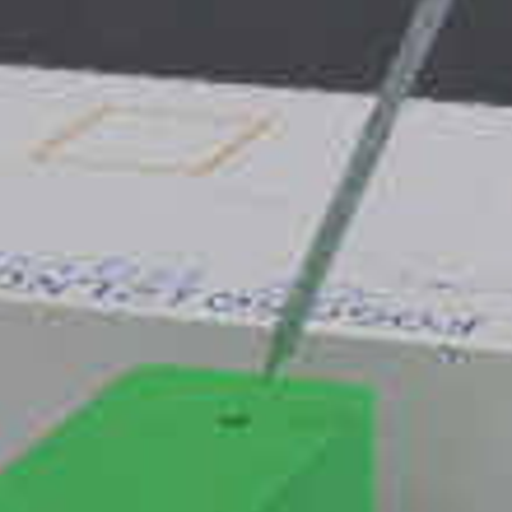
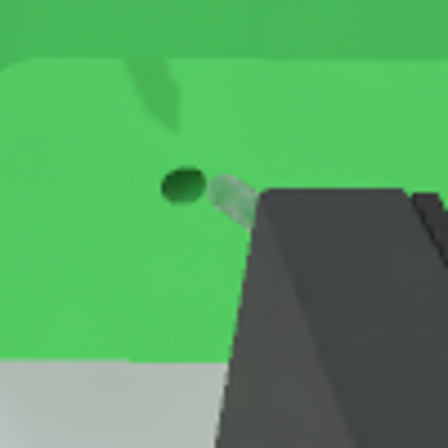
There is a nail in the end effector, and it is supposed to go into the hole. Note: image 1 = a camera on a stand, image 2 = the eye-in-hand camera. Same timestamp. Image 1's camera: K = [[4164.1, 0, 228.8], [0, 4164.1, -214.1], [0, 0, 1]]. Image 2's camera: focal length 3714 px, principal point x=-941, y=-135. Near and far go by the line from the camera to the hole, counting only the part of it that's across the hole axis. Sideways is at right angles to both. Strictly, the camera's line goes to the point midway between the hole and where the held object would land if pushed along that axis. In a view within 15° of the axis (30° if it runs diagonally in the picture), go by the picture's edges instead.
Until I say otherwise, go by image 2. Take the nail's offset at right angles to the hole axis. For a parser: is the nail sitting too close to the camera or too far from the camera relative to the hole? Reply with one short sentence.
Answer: It is too close to the camera.
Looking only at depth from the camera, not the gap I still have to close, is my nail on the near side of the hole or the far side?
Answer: It's on the near side.
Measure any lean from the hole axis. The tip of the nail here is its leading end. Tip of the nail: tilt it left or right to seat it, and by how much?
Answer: Right by 9.6°
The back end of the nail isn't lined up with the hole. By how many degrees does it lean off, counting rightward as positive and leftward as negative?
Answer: +9.6°
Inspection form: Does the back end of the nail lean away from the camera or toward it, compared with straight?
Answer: The back end leans 20.9° toward the camera.
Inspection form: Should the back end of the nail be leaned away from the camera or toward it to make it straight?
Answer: The back end should be leaned 20.9° away from the camera.
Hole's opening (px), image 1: x=233, y=420
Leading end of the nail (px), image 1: x=264, y=380
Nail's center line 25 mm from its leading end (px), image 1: x=401, y=76
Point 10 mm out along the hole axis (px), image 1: x=234, y=286
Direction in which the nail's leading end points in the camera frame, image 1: [-0.38, 0.89, 0.25]
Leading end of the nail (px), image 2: x=210, y=182
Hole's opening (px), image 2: x=183, y=186
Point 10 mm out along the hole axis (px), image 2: x=233, y=295
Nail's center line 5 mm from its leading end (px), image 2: x=238, y=200
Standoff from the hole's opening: 3.3 mm
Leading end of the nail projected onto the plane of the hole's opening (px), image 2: x=194, y=147
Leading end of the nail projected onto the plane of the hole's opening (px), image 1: x=264, y=425
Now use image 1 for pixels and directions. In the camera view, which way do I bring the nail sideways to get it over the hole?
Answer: To the left
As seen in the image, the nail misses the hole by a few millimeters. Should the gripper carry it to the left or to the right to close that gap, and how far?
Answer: To the left, 2.2 mm
